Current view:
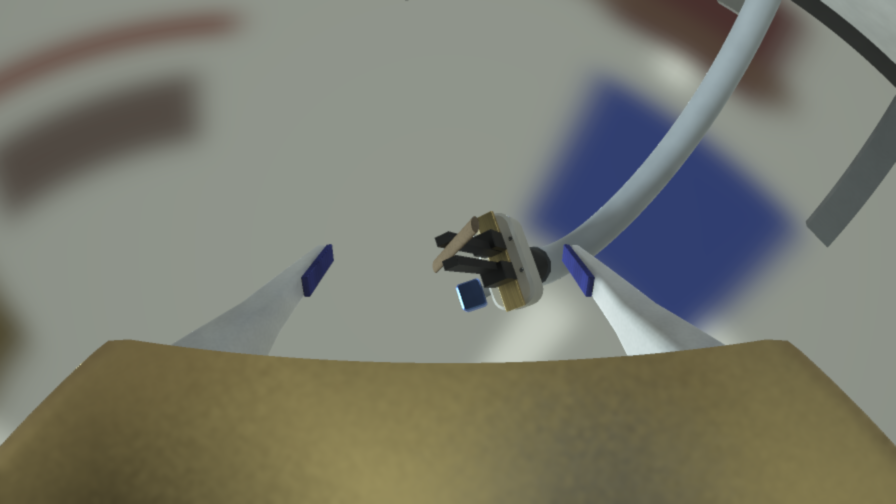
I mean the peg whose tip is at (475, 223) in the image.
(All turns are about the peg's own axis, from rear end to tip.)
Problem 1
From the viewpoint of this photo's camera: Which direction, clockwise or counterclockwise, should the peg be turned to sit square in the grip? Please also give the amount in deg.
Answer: Counterclockwise, 17°

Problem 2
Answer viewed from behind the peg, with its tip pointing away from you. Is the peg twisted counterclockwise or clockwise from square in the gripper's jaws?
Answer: Counterclockwise

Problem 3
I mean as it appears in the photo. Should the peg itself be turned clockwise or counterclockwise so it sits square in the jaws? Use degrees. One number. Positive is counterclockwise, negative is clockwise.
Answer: 17

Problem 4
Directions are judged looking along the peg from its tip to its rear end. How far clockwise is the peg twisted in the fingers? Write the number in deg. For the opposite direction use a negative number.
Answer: 17
